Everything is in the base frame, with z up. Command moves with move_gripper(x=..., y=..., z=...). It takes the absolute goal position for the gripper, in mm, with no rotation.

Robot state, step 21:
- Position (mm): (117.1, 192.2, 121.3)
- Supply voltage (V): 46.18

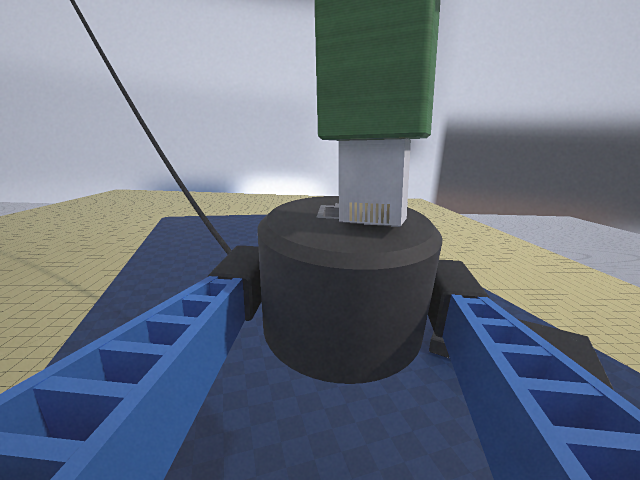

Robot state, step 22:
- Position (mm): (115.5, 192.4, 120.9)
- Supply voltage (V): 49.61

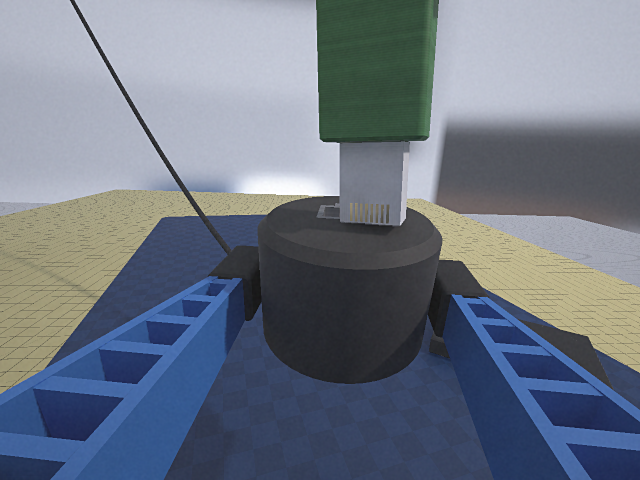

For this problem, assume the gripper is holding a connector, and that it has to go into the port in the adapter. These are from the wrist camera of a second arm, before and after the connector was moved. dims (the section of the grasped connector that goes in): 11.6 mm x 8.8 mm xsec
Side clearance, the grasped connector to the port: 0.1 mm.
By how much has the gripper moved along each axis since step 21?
(-1.6, 0.2, -0.4)
